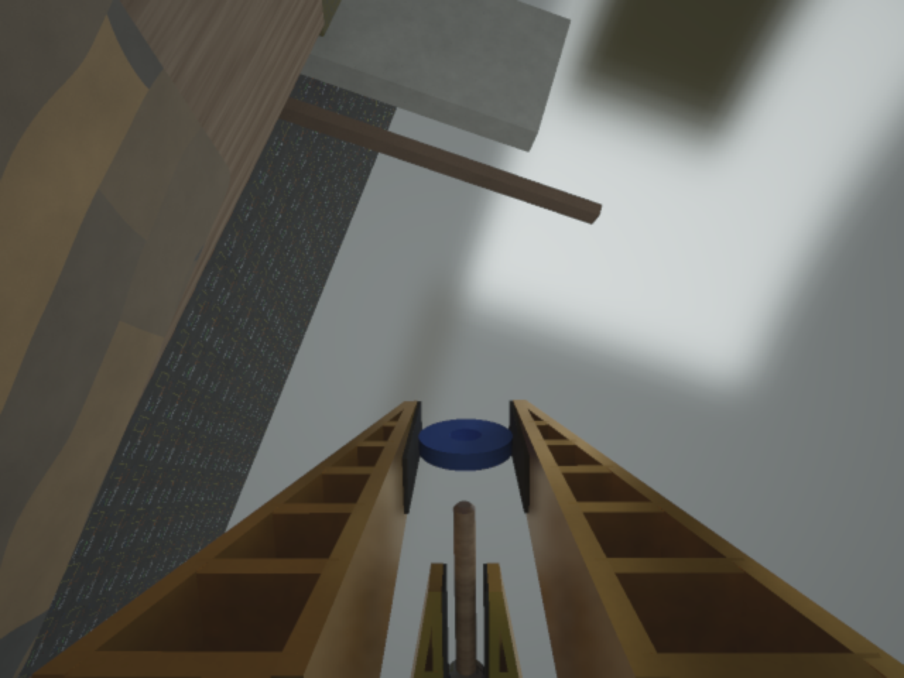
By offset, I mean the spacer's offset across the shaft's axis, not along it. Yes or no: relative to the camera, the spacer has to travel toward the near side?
No

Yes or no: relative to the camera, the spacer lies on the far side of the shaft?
No

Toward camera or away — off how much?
5.1 mm toward the camera.
